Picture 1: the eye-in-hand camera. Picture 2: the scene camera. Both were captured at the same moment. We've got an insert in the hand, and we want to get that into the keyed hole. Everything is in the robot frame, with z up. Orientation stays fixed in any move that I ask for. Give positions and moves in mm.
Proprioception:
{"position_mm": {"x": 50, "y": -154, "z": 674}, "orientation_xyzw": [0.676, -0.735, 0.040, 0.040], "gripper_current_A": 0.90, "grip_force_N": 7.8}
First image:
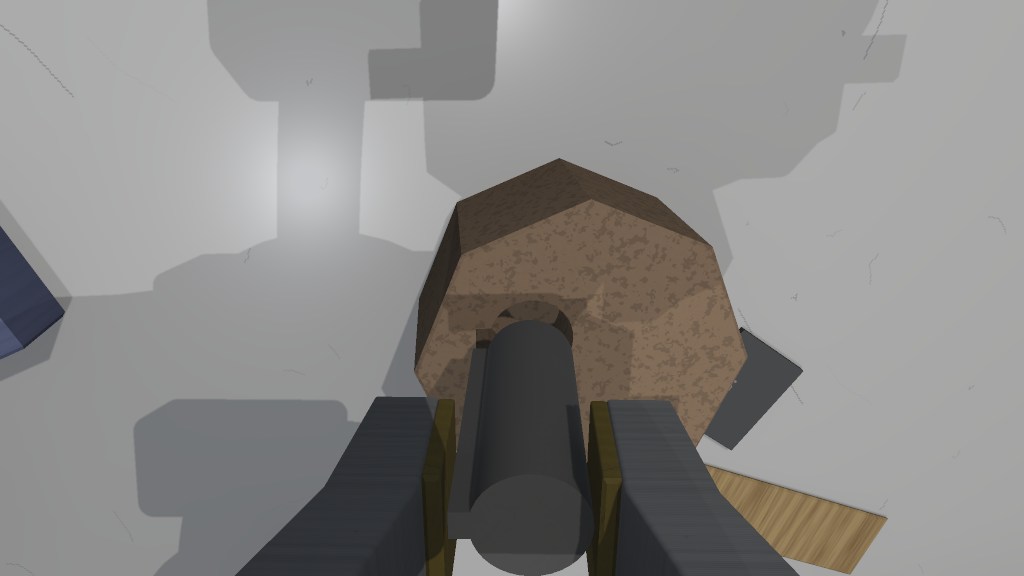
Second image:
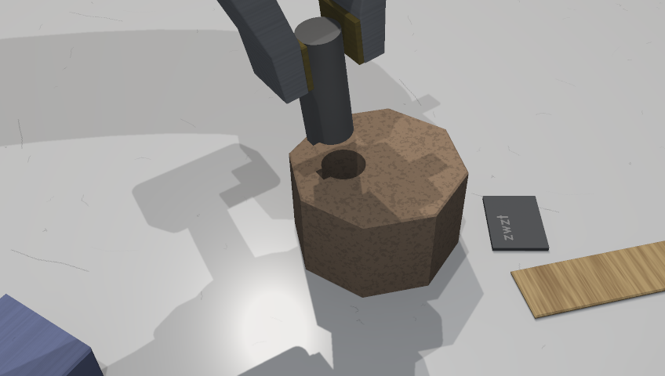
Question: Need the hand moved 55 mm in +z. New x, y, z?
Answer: {"x": 50, "y": -154, "z": 729}

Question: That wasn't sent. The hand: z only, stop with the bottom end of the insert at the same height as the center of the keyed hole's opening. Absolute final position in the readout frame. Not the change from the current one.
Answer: {"x": 50, "y": -154, "z": 658}
